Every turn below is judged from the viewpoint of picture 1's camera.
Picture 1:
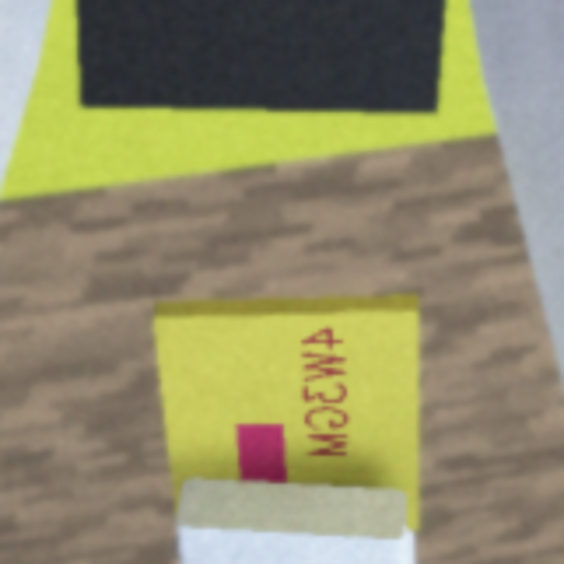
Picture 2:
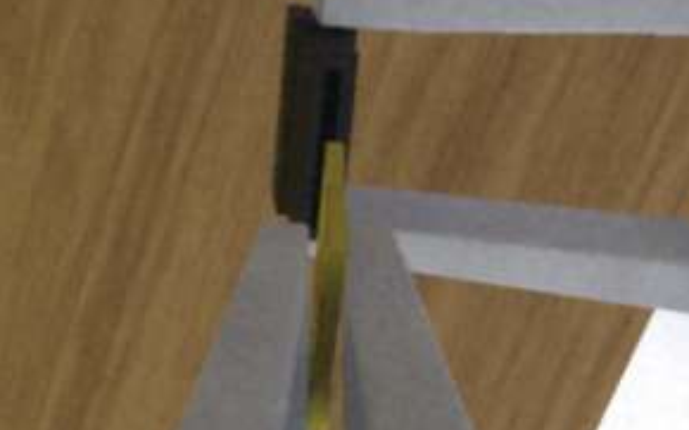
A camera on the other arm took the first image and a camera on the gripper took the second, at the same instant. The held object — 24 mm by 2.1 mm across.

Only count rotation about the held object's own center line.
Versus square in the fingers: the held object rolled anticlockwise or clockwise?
Anticlockwise
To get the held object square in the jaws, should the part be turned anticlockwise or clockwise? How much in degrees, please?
Clockwise, 5.2°
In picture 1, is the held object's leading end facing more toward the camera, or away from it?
Toward
